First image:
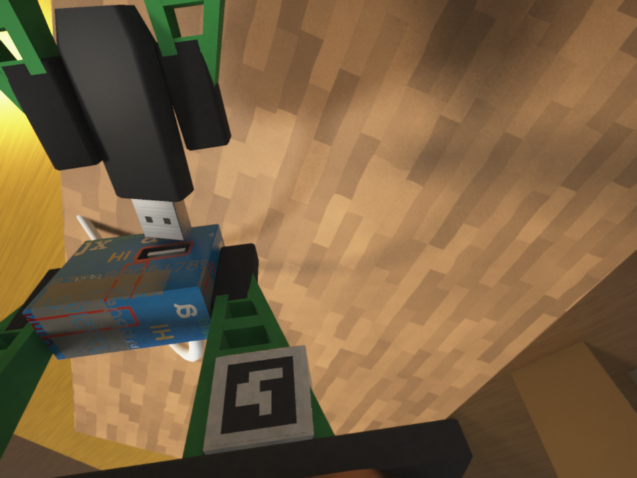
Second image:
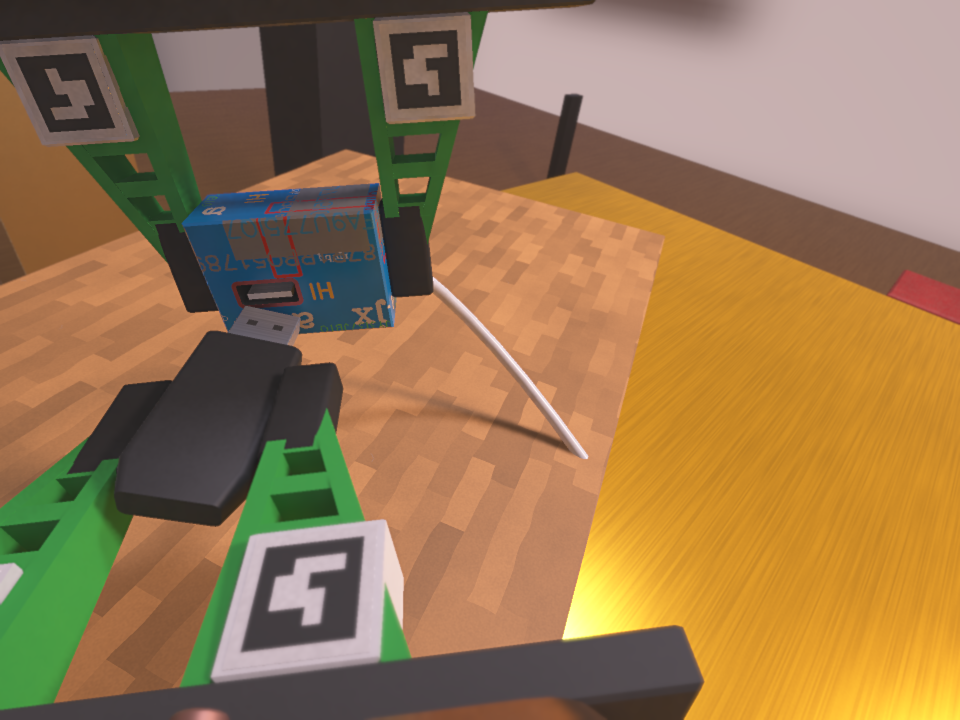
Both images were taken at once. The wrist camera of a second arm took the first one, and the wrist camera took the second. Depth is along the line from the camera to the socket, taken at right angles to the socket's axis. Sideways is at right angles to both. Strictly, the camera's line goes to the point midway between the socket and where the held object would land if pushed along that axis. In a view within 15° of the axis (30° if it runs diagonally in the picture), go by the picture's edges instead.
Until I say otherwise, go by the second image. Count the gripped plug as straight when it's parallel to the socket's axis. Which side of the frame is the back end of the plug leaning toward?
Left

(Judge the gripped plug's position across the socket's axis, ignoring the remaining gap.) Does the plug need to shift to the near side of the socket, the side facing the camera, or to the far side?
near

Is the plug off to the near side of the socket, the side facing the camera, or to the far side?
far

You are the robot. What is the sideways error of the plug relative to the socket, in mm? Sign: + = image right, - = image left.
+3.1 mm

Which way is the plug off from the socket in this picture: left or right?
right

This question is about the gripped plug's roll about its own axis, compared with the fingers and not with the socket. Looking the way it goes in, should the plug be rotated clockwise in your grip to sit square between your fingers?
No

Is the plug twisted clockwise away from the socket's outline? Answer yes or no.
Yes
